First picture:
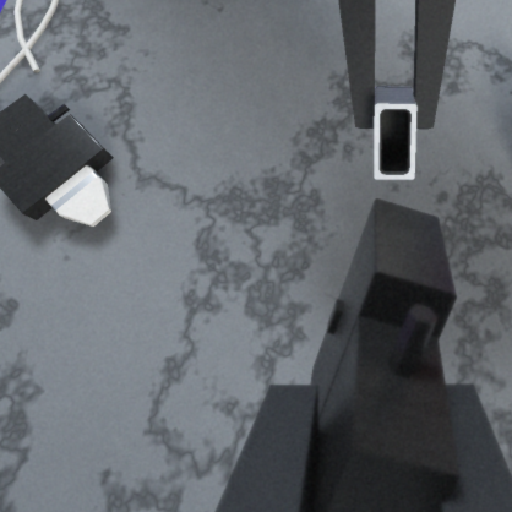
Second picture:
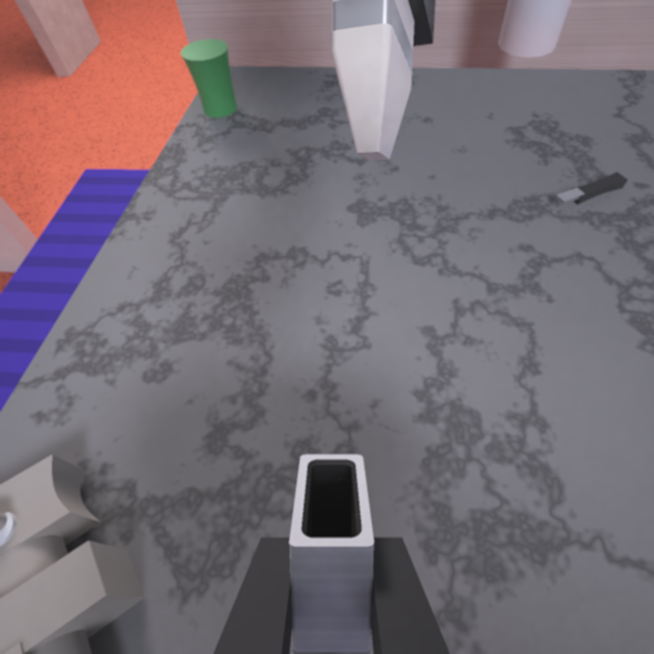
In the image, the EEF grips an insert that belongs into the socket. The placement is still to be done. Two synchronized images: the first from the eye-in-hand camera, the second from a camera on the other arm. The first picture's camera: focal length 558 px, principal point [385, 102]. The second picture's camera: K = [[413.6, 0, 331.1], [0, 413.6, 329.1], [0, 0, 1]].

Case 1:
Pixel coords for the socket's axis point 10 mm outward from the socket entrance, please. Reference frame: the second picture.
[331, 451]

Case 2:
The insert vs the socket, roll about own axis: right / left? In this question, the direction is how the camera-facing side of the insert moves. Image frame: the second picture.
Left

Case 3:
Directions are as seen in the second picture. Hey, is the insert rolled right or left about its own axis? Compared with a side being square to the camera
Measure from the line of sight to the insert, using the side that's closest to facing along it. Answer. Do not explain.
Left

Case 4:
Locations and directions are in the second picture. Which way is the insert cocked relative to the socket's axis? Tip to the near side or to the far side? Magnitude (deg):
0 degrees

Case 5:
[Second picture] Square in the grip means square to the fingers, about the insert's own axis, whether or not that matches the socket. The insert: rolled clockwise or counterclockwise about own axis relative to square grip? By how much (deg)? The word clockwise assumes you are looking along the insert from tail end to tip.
18 degrees clockwise

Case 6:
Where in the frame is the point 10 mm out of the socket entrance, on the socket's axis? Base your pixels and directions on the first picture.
[395, 152]

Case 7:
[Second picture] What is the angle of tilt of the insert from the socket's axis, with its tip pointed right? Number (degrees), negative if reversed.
0

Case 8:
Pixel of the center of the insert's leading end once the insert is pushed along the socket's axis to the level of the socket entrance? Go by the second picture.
[365, 486]

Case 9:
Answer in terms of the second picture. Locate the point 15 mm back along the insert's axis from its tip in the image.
[376, 59]

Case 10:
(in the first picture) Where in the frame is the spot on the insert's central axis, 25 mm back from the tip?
[373, 299]

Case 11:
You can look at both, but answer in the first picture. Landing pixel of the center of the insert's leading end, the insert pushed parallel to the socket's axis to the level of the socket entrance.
[374, 148]

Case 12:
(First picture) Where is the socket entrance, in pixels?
[395, 142]

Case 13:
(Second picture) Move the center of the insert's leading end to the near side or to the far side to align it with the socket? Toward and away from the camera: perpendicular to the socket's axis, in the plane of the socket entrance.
Near side

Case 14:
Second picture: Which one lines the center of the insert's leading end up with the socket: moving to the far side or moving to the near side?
Near side

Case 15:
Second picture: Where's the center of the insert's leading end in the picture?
[374, 156]

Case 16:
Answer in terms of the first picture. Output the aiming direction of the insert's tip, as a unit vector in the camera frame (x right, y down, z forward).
[-0.02, -0.27, 0.96]

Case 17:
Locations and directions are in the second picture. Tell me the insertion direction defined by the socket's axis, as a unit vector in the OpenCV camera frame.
[0.00, 0.97, 0.26]

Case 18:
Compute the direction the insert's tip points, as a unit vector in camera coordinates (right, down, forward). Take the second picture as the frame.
[0.00, 0.97, 0.26]

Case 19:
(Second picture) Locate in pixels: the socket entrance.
[331, 493]

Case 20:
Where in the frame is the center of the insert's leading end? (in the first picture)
[373, 239]

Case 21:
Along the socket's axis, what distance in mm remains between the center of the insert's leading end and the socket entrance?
67.0 mm
